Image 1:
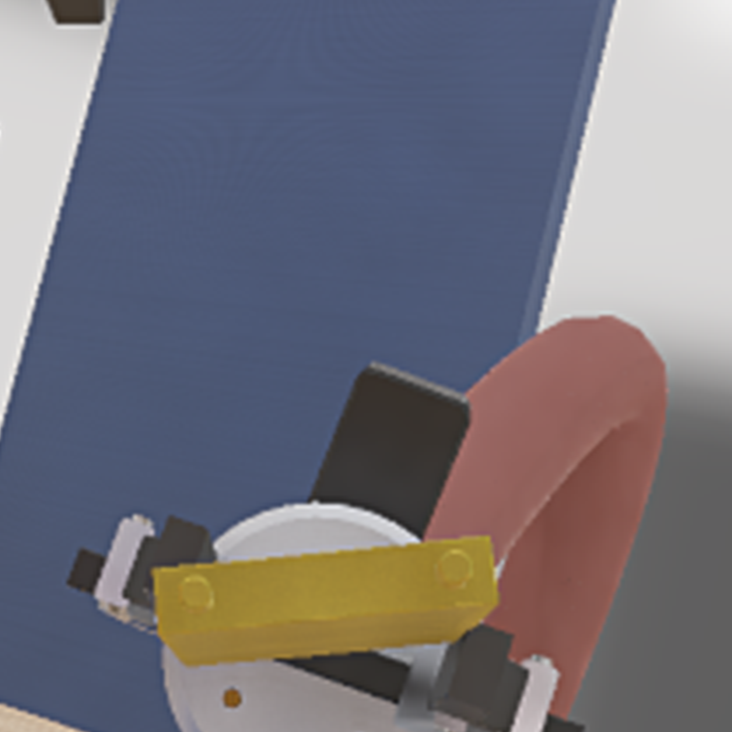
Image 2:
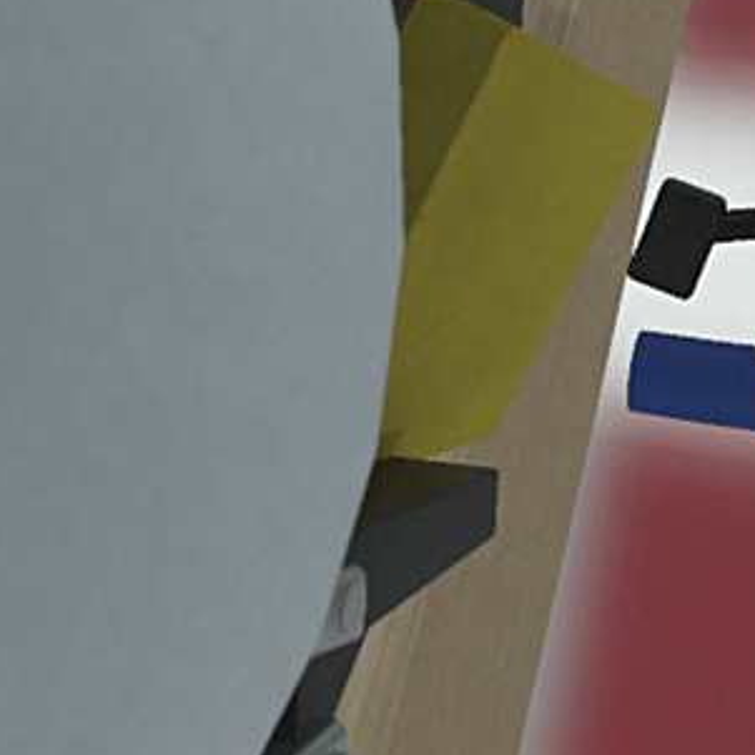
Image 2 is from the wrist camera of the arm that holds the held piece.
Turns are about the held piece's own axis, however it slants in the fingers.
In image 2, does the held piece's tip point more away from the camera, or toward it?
Away
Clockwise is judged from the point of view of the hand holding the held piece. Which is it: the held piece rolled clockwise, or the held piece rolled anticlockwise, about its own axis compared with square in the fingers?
Clockwise
